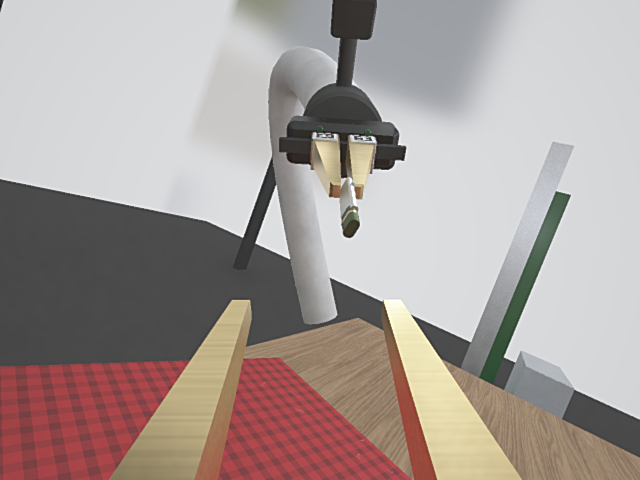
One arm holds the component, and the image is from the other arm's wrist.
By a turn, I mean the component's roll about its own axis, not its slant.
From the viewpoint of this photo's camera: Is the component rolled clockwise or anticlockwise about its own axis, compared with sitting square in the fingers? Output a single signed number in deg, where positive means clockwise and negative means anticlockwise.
23.5
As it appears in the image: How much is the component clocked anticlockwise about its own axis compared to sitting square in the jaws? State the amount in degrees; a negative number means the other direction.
-23.5
